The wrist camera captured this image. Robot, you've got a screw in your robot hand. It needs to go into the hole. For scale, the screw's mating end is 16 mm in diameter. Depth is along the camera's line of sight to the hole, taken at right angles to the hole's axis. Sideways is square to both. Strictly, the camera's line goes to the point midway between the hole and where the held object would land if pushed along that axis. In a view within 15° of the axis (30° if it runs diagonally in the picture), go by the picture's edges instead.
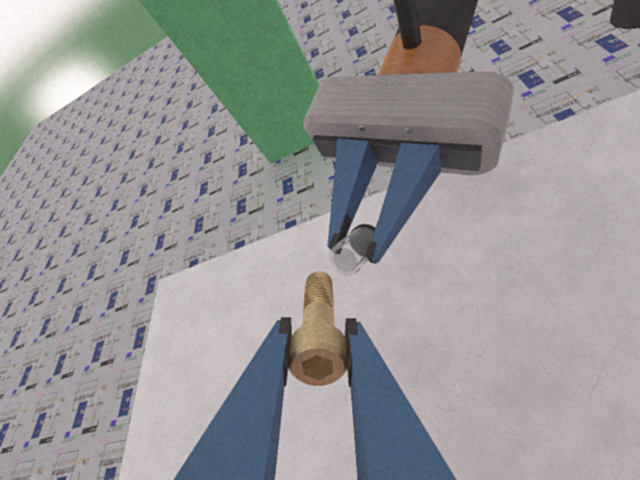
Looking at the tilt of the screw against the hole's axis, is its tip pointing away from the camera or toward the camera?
away

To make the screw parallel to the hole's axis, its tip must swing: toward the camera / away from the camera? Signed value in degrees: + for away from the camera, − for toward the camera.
-16

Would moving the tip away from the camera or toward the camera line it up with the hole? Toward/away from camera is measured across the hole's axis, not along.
toward

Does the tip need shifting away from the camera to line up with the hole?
no

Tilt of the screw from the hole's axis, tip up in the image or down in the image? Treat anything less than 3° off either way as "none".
up

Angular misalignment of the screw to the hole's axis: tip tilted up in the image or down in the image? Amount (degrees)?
up, 24°
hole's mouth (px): [344, 260]
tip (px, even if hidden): [319, 282]
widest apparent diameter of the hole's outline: 26 px
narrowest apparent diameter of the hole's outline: 22 px
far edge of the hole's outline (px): [337, 267]
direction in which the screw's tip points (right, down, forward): [0.01, -0.45, 0.89]
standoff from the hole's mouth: 32.3 mm
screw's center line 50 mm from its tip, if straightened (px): [266, 330]
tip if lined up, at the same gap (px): [321, 281]
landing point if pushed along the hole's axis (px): [342, 260]
